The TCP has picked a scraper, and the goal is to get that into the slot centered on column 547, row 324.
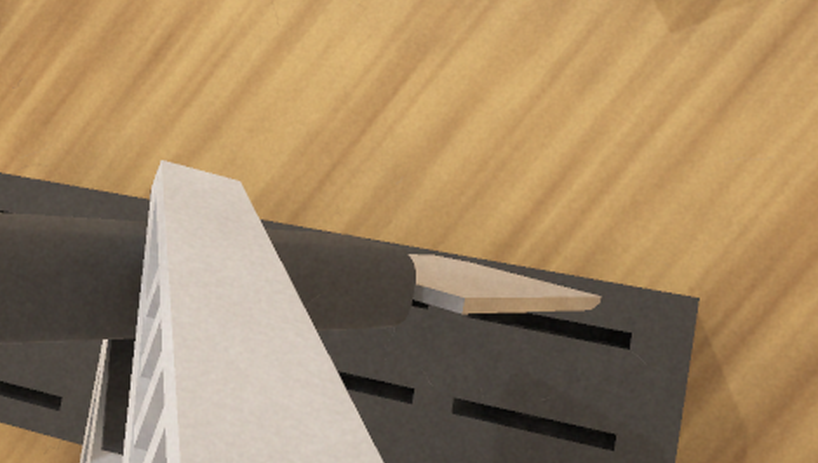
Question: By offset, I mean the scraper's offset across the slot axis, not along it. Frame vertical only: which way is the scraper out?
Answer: Toward the top

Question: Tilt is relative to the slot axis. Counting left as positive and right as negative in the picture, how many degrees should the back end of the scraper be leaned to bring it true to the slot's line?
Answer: -21°

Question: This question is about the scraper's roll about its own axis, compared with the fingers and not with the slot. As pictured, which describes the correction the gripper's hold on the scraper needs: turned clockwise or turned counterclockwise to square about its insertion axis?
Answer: It needs to be turned clockwise.

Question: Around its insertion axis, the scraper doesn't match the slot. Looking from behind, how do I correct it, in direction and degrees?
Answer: Counter-clockwise by 3°
